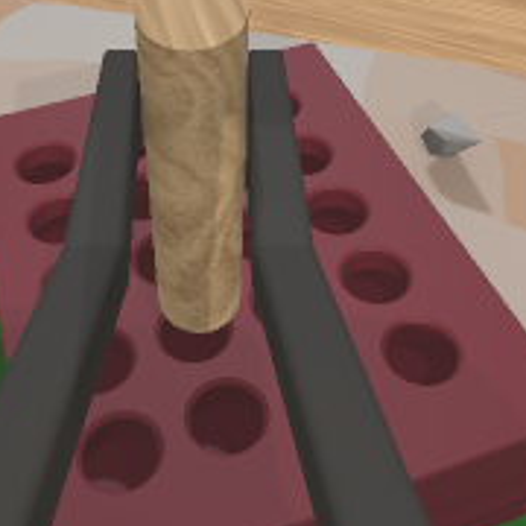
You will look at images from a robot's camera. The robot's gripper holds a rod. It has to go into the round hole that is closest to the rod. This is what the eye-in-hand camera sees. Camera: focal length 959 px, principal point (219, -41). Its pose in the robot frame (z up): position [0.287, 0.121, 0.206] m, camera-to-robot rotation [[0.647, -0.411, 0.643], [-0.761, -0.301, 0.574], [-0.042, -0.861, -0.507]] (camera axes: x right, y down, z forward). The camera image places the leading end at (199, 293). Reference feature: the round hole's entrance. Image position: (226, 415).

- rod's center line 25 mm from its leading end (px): (197, 208)
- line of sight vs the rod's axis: 28°
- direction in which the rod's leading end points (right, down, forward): [0.00, 0.74, 0.68]
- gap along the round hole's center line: 33.0 mm
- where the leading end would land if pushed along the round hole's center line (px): (209, 416)
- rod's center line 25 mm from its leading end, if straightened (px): (190, 180)

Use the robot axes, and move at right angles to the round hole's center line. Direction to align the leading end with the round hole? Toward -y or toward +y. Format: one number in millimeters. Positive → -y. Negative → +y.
2.4

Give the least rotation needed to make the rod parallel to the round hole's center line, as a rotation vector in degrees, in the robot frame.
[-10, 8, 0]

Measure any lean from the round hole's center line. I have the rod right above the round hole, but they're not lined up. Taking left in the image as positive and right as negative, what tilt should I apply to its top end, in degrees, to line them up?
2°

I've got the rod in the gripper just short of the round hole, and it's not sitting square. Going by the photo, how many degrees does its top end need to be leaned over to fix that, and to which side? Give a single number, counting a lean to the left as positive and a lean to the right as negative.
2°

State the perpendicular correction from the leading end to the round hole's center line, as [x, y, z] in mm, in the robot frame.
[2.2, -2.4, 0.0]

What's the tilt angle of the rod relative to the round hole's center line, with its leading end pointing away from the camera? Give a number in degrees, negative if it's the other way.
12

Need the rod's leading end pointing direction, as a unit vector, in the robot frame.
[0.13, 0.17, -0.98]
